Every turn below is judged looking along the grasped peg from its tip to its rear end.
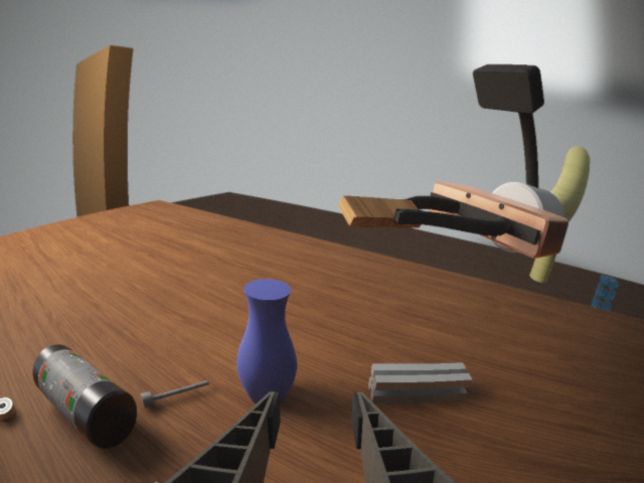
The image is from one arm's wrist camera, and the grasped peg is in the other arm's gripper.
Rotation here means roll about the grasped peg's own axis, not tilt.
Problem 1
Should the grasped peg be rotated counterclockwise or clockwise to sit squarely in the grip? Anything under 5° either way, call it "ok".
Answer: Counterclockwise
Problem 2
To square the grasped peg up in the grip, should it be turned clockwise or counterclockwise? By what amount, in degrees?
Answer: Counterclockwise, 26°
